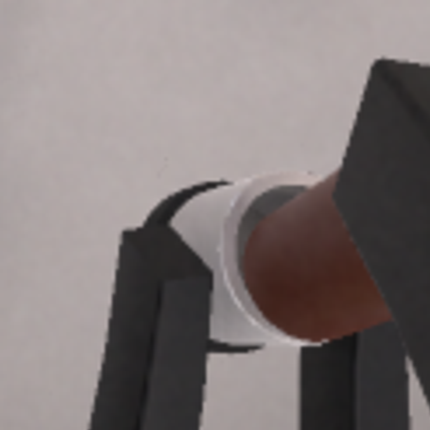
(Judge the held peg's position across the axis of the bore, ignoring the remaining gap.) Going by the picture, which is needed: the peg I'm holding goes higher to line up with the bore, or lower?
higher
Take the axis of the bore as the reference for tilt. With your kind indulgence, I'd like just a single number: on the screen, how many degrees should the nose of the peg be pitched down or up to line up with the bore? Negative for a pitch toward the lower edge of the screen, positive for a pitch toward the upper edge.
+9°
